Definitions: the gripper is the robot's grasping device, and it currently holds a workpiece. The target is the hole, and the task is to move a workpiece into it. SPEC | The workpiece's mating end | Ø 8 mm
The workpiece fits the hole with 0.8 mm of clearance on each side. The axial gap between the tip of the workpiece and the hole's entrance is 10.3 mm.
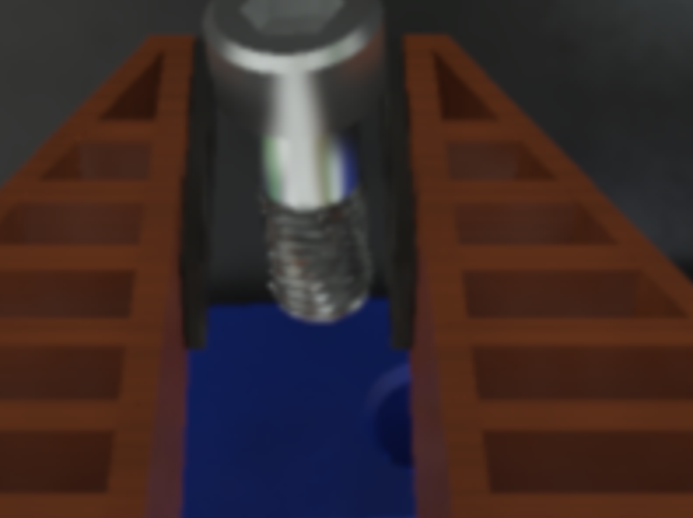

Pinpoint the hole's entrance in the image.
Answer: (434, 416)
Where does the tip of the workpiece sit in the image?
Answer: (322, 286)
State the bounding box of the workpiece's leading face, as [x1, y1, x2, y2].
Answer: [274, 251, 371, 322]
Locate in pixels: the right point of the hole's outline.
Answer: (495, 415)
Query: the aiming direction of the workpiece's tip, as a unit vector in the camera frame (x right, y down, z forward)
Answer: [0.09, 0.77, 0.63]
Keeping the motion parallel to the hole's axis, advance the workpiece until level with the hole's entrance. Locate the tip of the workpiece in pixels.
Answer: (326, 372)
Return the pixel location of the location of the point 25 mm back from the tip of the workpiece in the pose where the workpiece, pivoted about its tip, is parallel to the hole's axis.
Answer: (311, 41)
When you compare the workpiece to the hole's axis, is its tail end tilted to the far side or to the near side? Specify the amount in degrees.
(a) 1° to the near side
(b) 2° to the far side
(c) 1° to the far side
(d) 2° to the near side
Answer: b
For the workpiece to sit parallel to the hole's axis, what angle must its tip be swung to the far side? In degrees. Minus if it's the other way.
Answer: +2
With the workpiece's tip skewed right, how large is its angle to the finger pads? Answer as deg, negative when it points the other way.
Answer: +5
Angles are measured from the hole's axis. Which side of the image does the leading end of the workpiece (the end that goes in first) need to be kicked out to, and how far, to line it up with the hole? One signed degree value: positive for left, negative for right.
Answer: 3°
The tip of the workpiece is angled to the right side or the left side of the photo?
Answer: It is angled to the right side.
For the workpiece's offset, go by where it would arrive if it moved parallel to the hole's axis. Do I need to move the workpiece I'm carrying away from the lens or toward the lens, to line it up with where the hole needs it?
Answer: I need to move it toward the lens.
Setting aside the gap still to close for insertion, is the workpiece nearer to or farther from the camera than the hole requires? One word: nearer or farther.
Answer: farther
